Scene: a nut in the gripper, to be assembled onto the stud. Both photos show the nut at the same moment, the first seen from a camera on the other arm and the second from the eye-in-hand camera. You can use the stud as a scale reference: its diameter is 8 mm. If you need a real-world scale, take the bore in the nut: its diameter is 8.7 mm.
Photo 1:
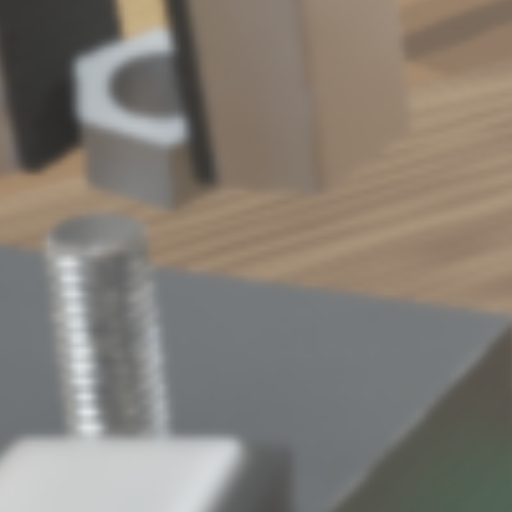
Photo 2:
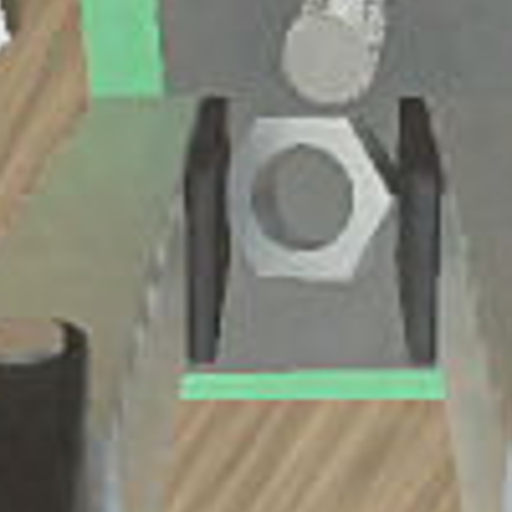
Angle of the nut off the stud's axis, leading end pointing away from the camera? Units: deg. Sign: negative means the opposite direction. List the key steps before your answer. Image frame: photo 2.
Leading end at (324, 192)
10 mm back along its center line: (290, 200)
If it were straight, that would be at (313, 231)
The difference has a component of 20.2 px closer to the camera
At about 12.08 px/mm, that's 20.2 / 12.08 = 1.7 mm
Its rear end leans asin(1.7 / 10) = 10° that way, so its leading end points farther from the camera
So: +10
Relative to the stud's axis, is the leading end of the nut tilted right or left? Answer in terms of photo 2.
Right
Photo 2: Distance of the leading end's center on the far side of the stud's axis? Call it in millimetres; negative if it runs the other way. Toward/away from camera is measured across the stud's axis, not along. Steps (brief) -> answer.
Photo 2: leading end at (324, 192), stud at (328, 60)
Photo 1: leading end at (166, 154), stud at (95, 230)
Let g be the gap along the axis, d the offset away from photo 2's camera, and s the offset to the right in photo 2
s ≈ 2.9 mm
In photo 2 it looks 10.5 mm out along the axis: 0.24 g + 0.97 d - 0.04 s = 10.5
In photo 1 it looks 5.4 mm out along the axis: 0.92 g + 0.24 d + 0.3 s = 5.4
Solving: g = 2.2 mm, d = 10.4 mm
So: +10.4
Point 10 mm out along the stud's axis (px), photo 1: (81, 108)
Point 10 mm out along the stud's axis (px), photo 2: (318, 90)
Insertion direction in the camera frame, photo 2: [0.12, -0.28, 0.95]
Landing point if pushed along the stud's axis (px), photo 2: (326, 184)
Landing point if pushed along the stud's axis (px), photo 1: (169, 180)
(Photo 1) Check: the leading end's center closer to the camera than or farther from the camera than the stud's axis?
Farther
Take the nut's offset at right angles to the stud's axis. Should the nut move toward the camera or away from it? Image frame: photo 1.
toward
